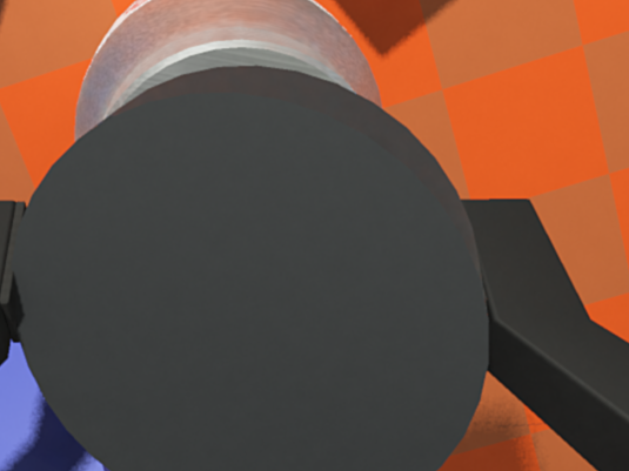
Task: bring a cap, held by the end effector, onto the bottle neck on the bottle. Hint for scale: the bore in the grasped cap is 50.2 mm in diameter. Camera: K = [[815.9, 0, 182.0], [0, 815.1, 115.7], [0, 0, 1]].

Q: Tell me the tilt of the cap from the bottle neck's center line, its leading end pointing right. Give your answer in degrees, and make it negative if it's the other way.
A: 15
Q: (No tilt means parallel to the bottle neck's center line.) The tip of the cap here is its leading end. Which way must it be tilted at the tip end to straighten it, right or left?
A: left
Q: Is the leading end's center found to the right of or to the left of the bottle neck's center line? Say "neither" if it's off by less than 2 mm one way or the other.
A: neither
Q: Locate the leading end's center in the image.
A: (254, 273)
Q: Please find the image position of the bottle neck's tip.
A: (237, 188)
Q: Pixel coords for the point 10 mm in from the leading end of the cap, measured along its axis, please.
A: (238, 311)
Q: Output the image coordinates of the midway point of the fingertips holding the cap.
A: (235, 222)
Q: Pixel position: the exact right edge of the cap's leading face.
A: (478, 262)
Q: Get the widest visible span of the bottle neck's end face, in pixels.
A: 287 px
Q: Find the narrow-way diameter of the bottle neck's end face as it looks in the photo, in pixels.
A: 267 px
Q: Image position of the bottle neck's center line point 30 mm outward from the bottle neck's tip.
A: (252, 270)
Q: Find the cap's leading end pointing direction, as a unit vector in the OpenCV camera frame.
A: [0.27, -0.27, 0.93]
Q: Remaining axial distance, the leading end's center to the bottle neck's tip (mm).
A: 31.3 mm
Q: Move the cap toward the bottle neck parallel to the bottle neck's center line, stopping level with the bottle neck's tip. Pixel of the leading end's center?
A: (238, 186)
